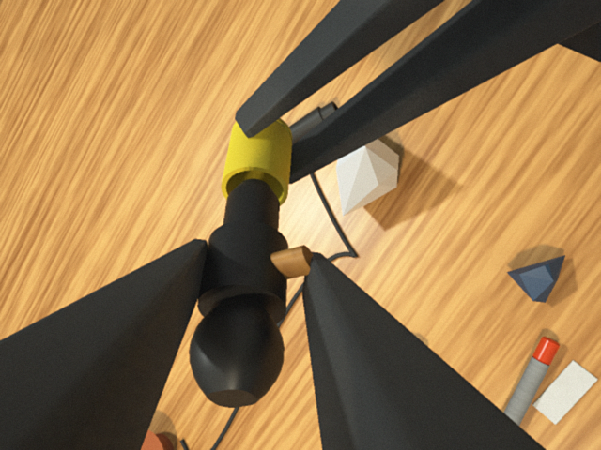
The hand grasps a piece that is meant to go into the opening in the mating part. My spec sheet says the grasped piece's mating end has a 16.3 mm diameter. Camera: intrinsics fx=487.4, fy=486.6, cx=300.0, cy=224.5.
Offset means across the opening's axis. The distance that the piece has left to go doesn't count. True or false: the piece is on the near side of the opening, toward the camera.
True
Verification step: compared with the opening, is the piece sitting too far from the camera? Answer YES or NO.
NO
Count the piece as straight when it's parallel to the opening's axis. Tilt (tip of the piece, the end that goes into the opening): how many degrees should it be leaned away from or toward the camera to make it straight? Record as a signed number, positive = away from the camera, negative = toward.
-2°
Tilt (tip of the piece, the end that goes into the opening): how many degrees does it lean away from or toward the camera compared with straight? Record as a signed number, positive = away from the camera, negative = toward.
2°
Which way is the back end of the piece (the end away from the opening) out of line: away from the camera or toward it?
Toward it
